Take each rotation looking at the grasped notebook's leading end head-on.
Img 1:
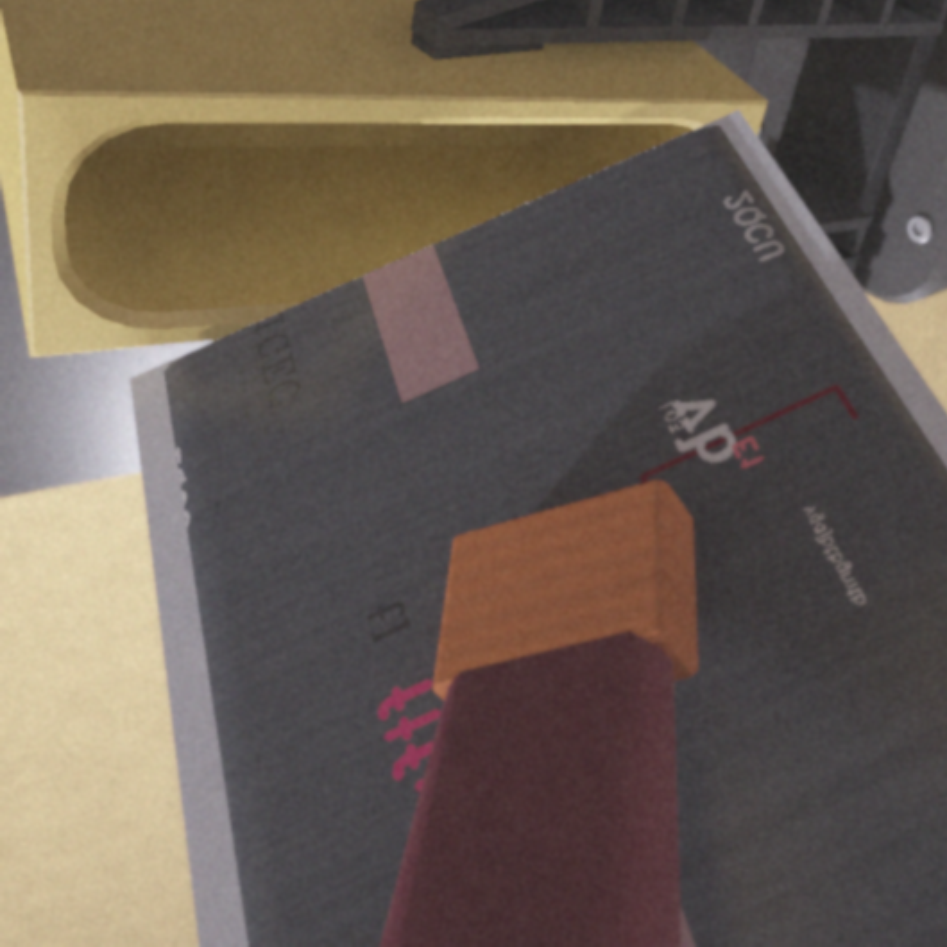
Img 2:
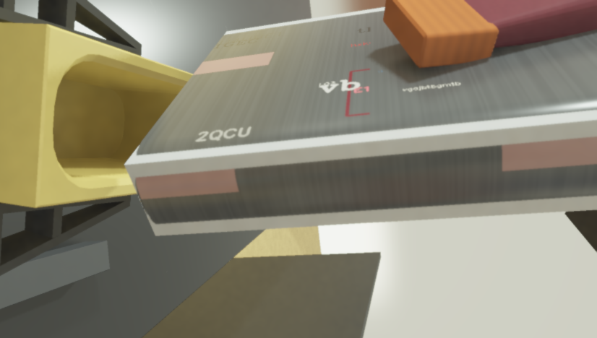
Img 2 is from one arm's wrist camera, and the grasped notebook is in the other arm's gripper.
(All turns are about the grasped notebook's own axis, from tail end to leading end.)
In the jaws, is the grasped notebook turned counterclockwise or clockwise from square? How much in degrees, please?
counterclockwise, 9°
